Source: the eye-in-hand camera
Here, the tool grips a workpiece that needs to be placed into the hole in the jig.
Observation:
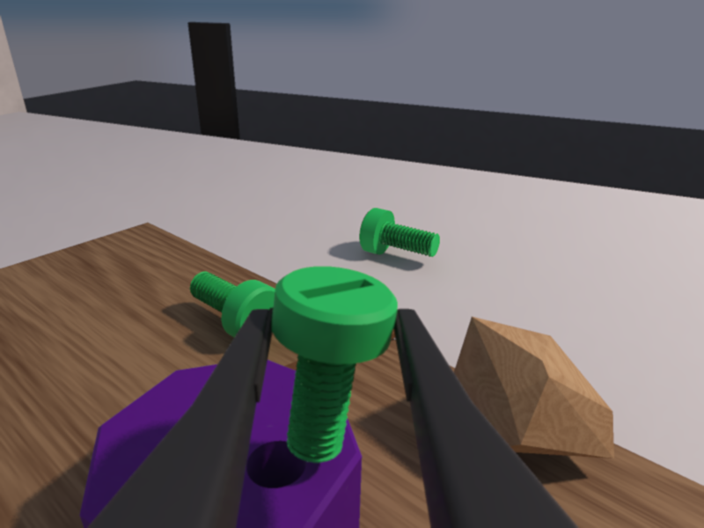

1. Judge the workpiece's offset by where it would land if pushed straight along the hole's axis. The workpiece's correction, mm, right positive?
-10.9 mm

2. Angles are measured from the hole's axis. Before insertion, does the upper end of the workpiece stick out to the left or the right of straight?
right

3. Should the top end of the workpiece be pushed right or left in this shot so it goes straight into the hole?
Left.

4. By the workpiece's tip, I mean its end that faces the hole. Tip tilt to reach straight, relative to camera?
4° away from the camera.

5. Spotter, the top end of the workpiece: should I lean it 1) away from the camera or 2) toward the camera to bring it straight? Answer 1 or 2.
2

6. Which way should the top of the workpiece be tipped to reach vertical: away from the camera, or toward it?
toward
